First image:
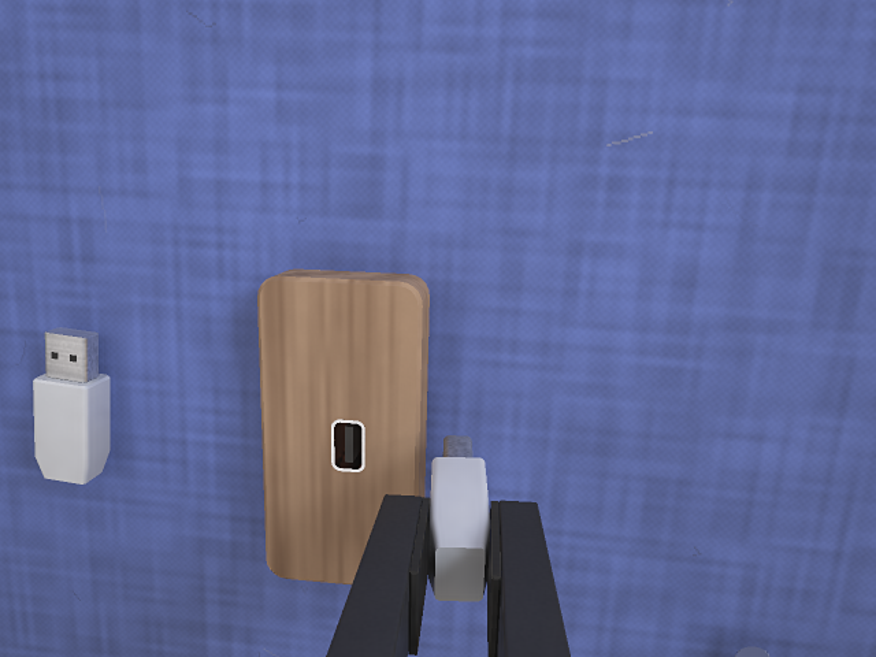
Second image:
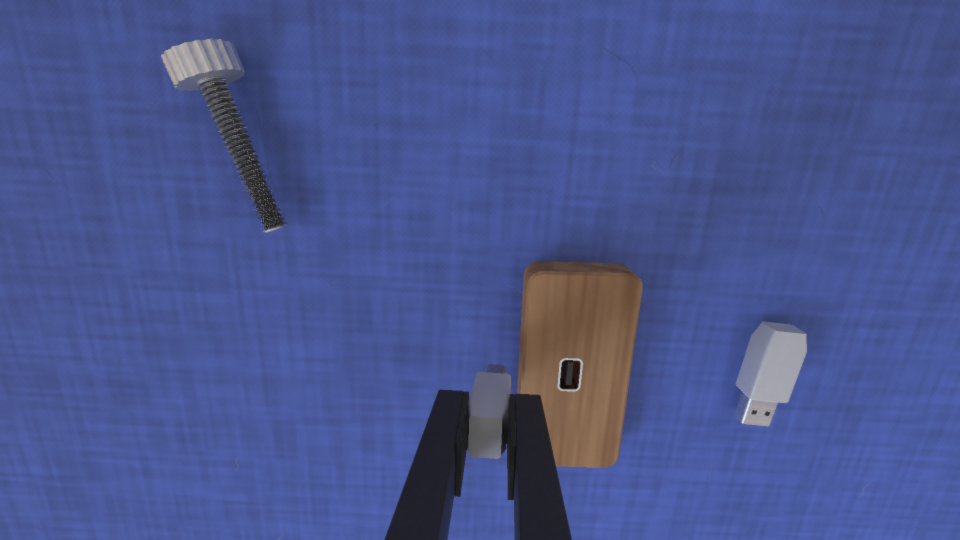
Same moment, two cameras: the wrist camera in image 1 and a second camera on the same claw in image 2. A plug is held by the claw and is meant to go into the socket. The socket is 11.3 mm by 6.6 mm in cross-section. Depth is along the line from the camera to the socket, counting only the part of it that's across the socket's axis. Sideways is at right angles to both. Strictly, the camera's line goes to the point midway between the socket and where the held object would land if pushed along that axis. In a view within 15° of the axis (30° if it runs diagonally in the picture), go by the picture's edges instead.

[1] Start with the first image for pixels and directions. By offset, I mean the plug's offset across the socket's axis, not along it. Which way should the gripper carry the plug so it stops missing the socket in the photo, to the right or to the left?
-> It should carry it to the left.
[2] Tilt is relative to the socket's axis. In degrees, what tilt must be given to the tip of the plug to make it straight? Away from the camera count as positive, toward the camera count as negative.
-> +5°
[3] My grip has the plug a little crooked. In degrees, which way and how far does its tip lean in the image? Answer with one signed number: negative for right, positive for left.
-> 8°
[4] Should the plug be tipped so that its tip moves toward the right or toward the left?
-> Its tip should move toward the right.
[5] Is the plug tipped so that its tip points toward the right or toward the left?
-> Its tip points toward the left.
